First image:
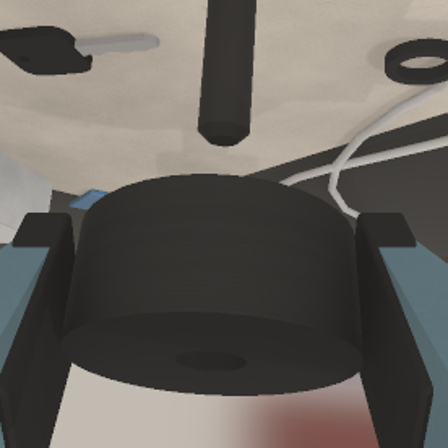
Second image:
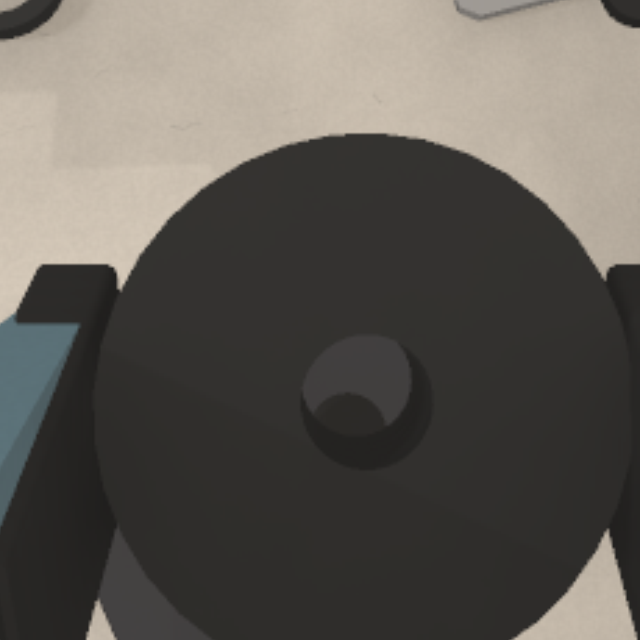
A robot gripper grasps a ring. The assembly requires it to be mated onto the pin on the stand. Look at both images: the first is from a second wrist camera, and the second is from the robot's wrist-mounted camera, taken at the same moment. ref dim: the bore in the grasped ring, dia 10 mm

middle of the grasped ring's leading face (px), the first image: [217, 241]
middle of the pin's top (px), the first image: [222, 141]
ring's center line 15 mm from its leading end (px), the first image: [212, 340]
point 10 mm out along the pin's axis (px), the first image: [218, 203]
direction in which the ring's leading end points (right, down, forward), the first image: [0.05, -0.84, 0.55]
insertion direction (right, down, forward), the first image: [0.07, -0.94, 0.35]
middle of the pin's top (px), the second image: [348, 431]
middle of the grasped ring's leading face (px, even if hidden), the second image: [356, 379]
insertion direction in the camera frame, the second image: [-0.07, 0.34, 0.94]
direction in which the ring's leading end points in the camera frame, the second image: [-0.05, 0.12, 0.99]
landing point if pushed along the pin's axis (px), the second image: [347, 399]
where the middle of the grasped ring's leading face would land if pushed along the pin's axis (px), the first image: [223, 148]
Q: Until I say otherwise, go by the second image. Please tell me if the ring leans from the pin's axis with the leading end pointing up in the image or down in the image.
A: up
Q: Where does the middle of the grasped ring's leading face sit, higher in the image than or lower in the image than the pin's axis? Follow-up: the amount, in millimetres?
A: higher, 3.2 mm
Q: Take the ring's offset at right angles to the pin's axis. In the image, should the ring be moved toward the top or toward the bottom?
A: Bottom
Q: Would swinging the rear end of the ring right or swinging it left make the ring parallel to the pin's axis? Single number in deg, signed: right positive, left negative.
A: 0.9
